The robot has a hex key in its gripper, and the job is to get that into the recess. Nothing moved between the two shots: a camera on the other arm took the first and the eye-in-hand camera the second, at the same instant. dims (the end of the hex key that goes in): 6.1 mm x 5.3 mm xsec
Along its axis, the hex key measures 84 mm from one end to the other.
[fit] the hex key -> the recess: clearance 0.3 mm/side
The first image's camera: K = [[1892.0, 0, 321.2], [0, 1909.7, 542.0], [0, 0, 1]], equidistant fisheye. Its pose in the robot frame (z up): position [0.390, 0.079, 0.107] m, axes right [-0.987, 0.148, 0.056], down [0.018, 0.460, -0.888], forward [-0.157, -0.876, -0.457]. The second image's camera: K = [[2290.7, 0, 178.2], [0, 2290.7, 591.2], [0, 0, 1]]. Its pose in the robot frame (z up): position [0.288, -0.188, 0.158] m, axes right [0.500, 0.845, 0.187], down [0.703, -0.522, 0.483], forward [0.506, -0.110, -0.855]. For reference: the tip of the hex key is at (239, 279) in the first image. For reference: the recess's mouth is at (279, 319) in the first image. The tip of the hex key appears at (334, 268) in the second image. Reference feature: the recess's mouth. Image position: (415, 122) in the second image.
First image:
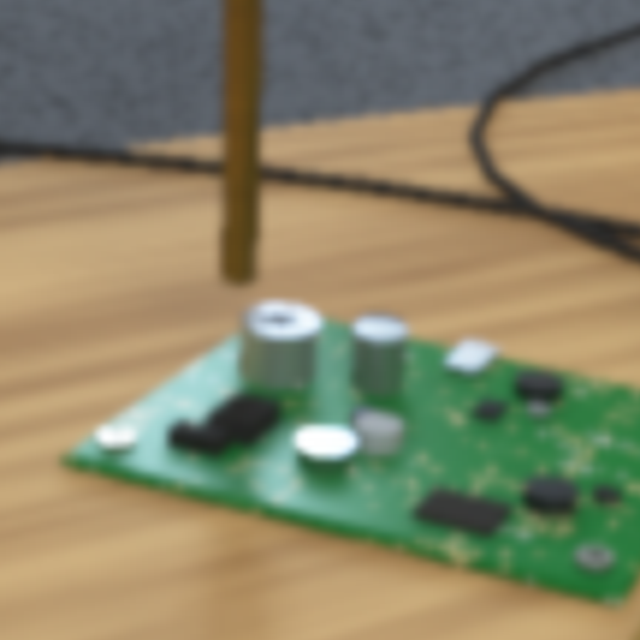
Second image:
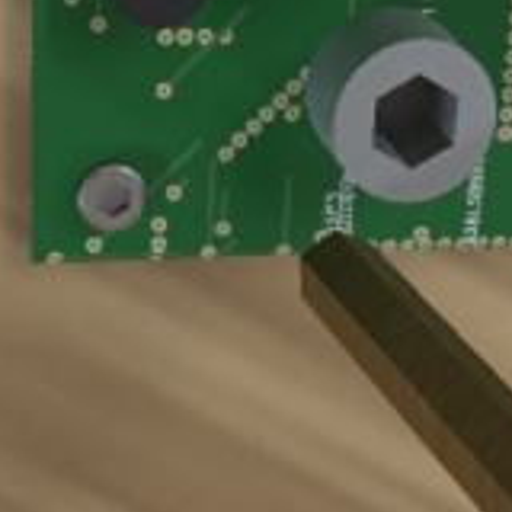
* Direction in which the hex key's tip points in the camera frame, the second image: [-0.26, -0.47, 0.84]
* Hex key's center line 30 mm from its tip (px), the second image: (498, 451)
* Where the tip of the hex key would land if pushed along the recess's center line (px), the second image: (325, 255)

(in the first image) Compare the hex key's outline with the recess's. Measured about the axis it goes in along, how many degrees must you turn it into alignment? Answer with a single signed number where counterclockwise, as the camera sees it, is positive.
-6 degrees

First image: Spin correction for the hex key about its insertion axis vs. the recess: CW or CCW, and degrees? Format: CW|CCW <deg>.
CW 6
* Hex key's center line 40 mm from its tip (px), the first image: (243, 17)
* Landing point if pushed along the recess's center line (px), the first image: (238, 296)

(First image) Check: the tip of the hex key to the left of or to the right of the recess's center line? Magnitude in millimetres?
Left, 6.2 mm

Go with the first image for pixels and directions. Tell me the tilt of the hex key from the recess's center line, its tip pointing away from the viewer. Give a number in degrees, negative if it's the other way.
4

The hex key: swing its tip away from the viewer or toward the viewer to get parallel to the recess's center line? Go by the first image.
Toward

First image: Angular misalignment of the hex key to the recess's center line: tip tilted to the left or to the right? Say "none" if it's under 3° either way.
none

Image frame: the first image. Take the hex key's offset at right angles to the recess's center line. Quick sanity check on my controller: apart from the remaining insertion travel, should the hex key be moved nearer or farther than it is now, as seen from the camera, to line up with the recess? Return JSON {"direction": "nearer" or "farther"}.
{"direction": "nearer"}

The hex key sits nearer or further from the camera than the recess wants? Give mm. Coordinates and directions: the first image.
Further, 9.1 mm.
